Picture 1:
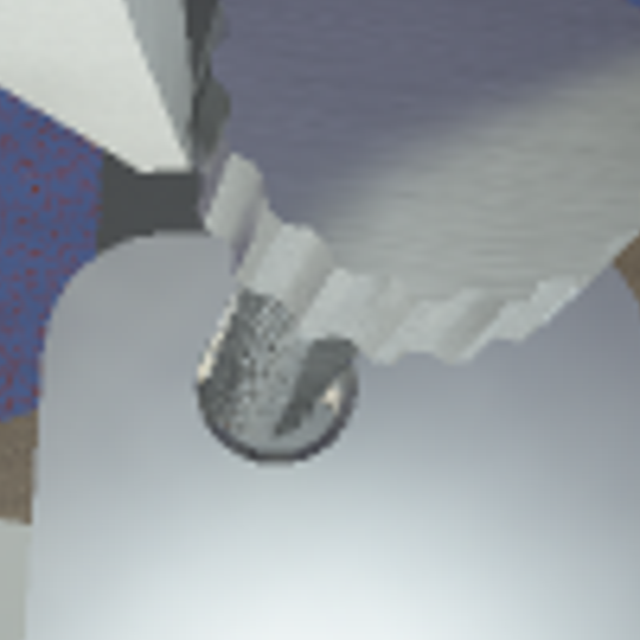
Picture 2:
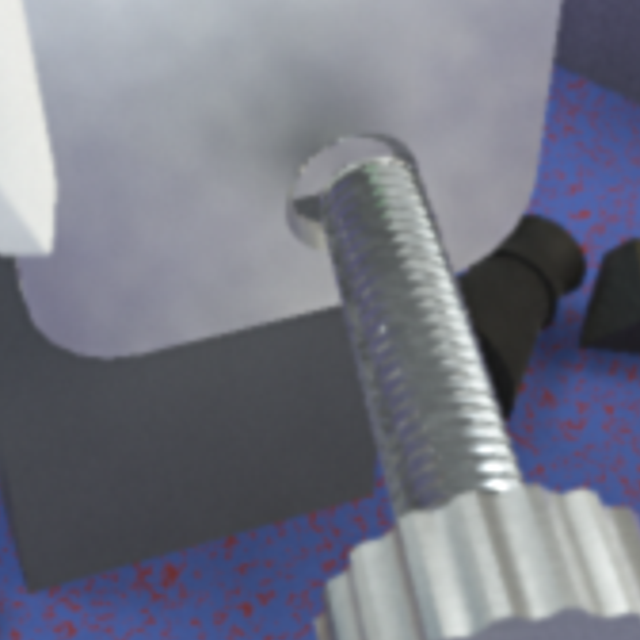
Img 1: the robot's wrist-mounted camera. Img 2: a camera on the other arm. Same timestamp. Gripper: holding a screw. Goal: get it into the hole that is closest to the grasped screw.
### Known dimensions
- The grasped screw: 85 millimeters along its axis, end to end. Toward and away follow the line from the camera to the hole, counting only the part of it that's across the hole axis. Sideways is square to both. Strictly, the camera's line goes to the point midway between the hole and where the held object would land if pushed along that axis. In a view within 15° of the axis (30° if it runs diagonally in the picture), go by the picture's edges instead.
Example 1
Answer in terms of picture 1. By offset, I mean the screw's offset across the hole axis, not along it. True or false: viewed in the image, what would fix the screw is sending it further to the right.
True

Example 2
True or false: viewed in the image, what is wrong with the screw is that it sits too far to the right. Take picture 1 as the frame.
False

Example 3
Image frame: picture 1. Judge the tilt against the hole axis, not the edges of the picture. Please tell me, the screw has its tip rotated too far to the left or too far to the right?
Too far to the left.

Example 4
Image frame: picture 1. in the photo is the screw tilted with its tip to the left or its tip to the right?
left
